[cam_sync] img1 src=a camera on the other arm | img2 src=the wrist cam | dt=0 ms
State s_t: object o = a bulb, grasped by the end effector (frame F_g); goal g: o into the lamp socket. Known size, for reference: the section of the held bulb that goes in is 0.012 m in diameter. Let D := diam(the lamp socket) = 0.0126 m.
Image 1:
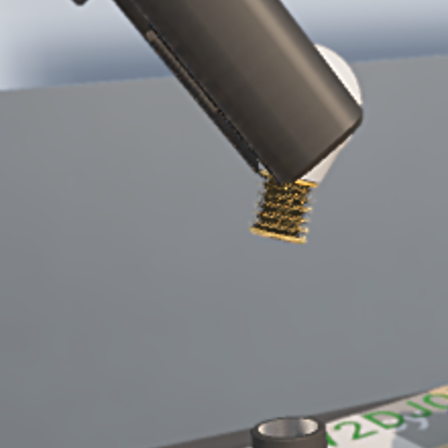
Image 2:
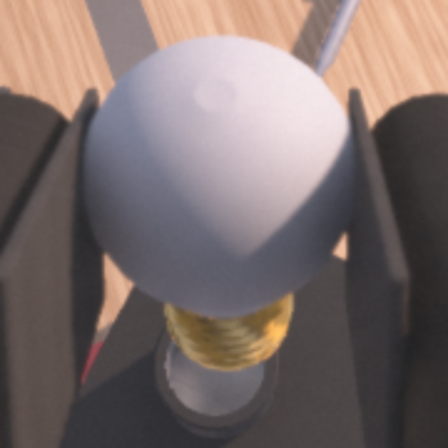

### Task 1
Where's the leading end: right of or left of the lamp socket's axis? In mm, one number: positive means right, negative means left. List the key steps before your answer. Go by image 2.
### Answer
Leading end at (229, 313), lamp socket at (215, 362)
Gap along the axis ≈ 39.9 mm
Pushed straight in, it lands at (234, 364)
Its miss has a component of 18.7 px right
Scale that way ≈ 7.94 px/mm
Offset = 18.7 / 7.94 = 2.4 mm
So: 2.4

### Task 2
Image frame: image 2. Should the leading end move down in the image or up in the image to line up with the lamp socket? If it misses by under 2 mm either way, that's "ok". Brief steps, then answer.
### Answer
Leading end at (229, 313), lamp socket at (215, 362)
Gap along the axis ≈ 39.9 mm
Pushed straight in, it lands at (234, 364)
Its miss has a component of 1.3 px down in the image
Scale that way ≈ 8.22 px/mm
Offset = 1.3 / 8.22 = 0.2 mm
So: ok

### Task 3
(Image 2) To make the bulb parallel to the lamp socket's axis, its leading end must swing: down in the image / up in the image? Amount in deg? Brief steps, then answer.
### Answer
Leading end at (229, 313)
30 mm back along its center line: (218, 140)
If it were straight, that would be at (222, 246)
The difference has a component of 109.6 px up in the image
At about 13.36 px/mm, that's 109.6 / 13.36 = 8.2 mm
Its tail end leans asin(8.2 / 30) = 16° that way, so its leading end points down in the image
So: Up, 16°
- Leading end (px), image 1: (276, 237)
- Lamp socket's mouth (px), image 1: (288, 427)
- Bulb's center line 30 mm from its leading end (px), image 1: (309, 79)
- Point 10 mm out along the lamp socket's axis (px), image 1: (285, 381)
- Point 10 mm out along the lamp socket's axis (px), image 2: (213, 352)
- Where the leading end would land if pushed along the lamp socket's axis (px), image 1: (289, 430)
